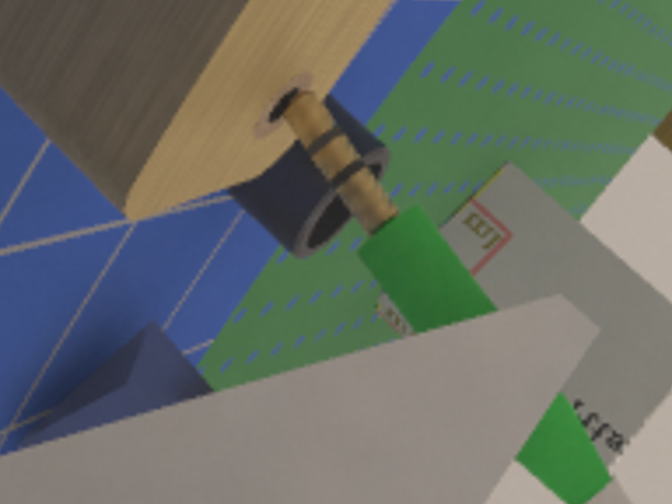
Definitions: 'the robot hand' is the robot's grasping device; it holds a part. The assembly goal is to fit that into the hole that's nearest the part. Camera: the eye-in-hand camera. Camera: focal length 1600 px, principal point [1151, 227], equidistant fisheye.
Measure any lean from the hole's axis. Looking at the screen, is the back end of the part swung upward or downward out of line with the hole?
downward

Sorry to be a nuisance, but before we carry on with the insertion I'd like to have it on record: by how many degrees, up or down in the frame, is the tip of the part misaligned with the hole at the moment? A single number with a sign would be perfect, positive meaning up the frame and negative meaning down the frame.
+11°

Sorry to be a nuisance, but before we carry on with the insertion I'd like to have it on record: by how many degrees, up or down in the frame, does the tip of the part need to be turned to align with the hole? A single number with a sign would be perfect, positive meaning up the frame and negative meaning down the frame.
-11°

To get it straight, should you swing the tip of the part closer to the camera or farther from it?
farther

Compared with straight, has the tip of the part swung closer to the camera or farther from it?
closer

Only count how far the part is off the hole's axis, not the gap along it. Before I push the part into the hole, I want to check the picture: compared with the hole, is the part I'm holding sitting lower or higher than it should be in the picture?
higher

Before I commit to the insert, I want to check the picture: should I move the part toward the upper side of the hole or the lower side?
Move it toward the lower side in the picture.
